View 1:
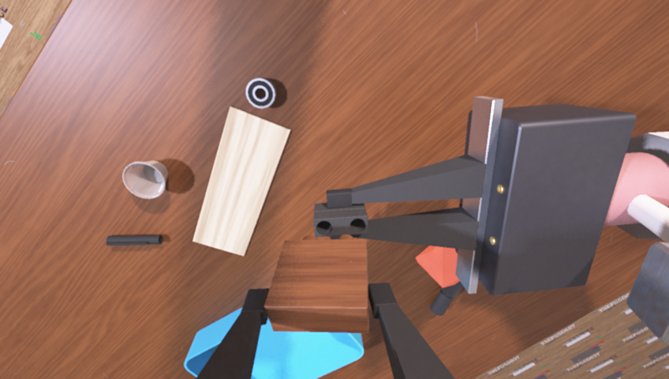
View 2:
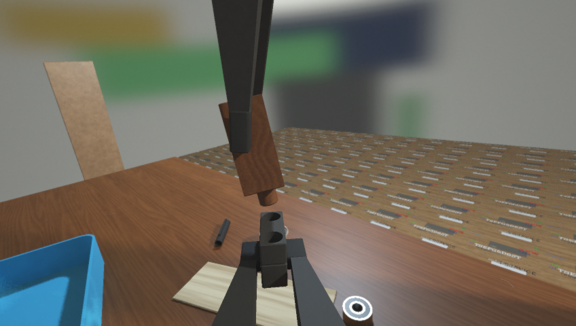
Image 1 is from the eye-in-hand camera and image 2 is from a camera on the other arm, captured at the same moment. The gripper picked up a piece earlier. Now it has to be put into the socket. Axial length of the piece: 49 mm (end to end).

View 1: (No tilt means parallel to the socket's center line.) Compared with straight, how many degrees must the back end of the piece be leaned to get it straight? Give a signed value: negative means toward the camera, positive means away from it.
-12°

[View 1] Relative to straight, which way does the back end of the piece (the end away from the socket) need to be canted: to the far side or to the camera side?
Camera side

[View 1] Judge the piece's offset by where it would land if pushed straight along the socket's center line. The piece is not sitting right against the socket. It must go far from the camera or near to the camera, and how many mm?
Near to the camera, by 1.0 mm.

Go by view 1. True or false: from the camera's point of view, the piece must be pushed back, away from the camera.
False

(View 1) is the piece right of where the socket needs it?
no

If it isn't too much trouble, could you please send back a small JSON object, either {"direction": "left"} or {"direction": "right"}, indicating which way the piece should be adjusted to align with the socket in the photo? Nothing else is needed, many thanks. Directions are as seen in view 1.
{"direction": "right"}

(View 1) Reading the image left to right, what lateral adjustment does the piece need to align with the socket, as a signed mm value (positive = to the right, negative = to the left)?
+7.7 mm

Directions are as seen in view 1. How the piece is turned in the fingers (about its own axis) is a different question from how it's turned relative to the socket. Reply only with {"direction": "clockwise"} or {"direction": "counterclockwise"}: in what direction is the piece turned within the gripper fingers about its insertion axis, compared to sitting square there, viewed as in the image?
{"direction": "counterclockwise"}

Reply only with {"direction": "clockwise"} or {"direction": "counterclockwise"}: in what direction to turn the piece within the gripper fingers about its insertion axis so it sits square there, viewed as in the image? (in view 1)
{"direction": "clockwise"}

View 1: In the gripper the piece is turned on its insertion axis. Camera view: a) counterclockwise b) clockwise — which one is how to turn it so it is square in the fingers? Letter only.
b

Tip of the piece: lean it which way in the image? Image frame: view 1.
Left

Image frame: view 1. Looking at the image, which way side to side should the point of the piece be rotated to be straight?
Left

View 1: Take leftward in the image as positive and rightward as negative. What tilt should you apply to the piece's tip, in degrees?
7°
